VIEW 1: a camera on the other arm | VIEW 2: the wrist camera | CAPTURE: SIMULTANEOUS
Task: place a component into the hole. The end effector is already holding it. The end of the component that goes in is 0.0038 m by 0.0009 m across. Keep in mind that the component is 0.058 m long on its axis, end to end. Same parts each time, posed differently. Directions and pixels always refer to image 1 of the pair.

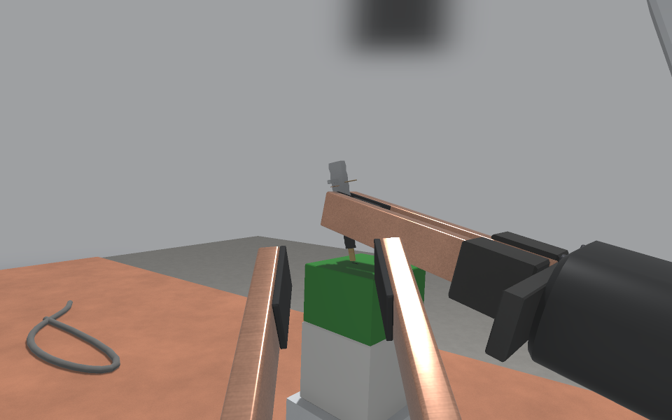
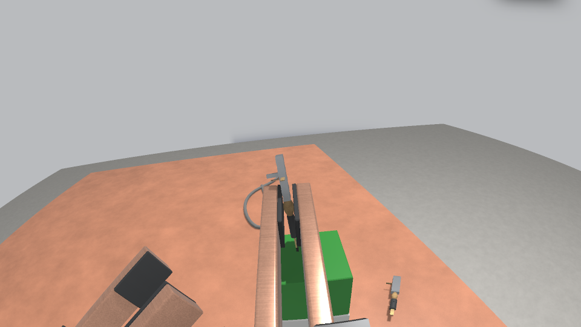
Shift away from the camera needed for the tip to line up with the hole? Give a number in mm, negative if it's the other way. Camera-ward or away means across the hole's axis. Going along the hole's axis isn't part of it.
-0.5
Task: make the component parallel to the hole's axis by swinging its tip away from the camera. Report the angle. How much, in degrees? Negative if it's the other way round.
2

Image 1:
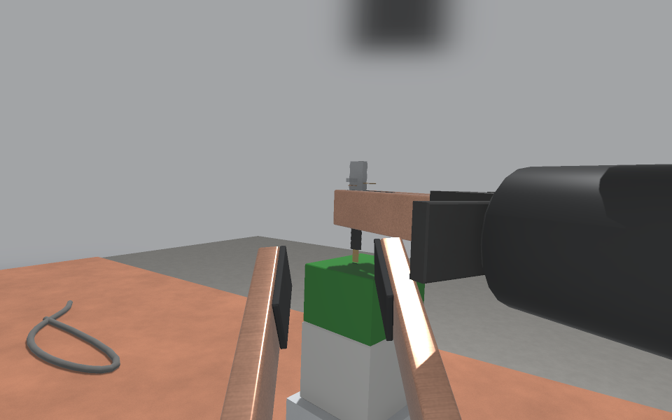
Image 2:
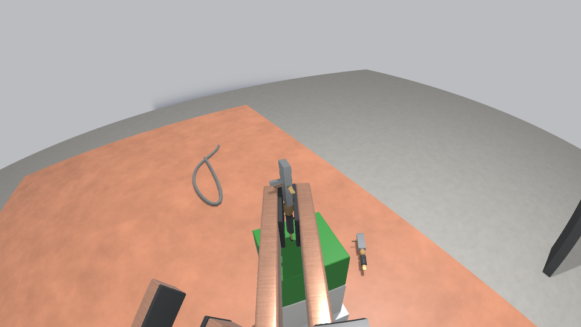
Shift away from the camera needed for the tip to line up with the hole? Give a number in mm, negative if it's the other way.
0.1
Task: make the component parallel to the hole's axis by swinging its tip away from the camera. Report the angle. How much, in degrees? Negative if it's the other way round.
0

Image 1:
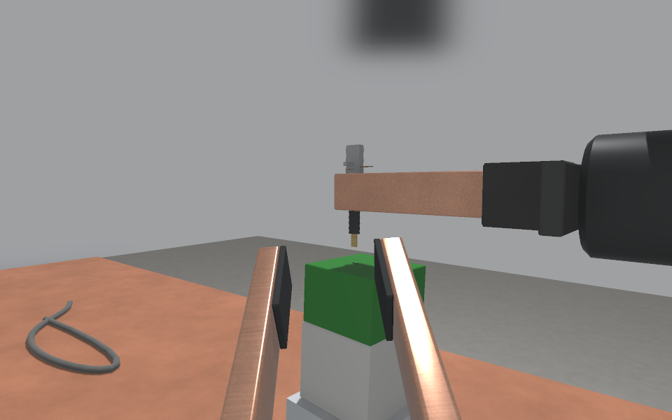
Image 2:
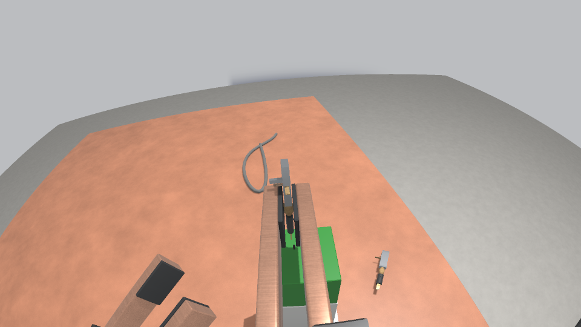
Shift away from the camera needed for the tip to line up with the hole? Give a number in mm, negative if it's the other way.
1.1
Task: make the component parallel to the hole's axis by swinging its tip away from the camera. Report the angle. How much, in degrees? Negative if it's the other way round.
1

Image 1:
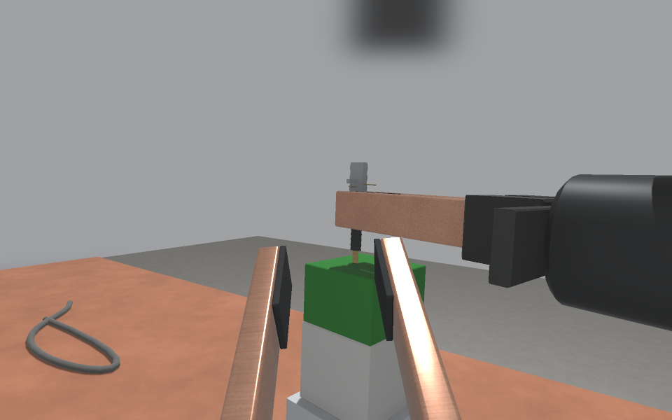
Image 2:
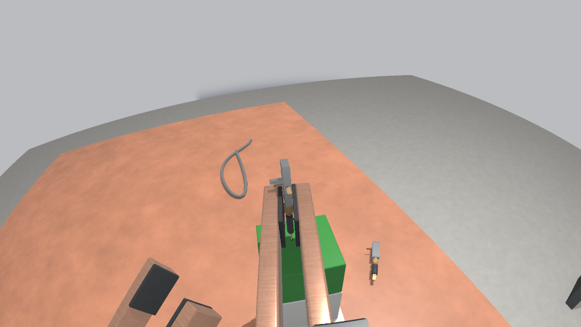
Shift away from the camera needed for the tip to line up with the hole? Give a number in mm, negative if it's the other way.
0.1
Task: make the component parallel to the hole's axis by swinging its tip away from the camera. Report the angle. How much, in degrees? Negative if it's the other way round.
0

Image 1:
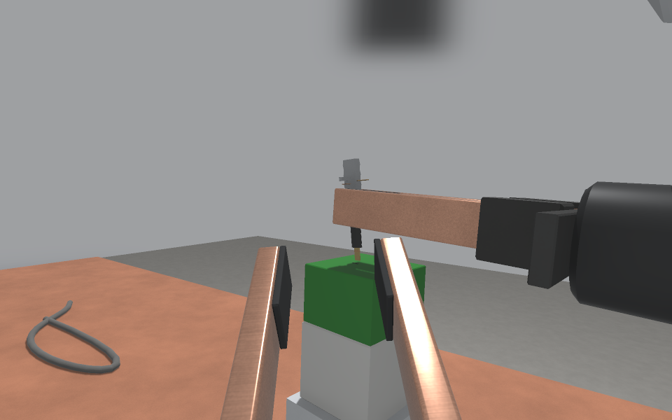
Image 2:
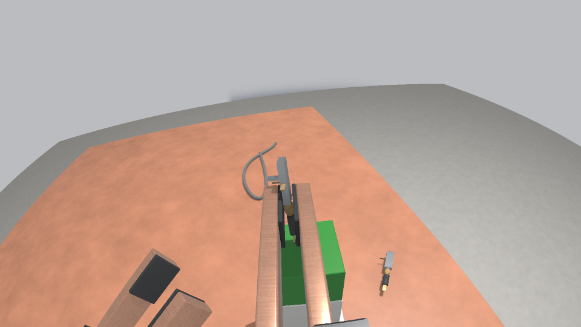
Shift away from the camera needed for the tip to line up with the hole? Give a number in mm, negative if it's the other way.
1.1
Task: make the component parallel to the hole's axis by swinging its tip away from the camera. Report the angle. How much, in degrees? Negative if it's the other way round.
1
